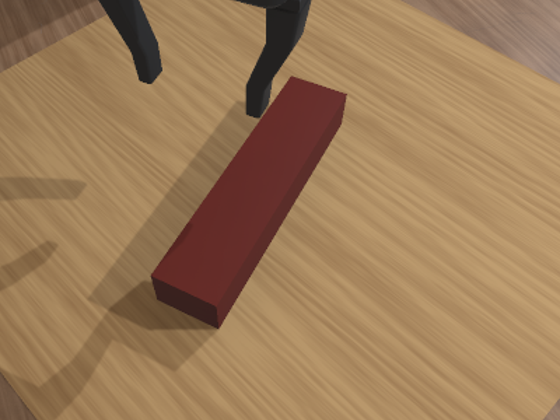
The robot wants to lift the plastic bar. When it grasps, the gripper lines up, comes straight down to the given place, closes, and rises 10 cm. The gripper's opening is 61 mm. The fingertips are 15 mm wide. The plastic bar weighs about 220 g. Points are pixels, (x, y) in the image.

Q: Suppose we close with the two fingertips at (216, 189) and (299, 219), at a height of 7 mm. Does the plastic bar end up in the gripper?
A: Yes.
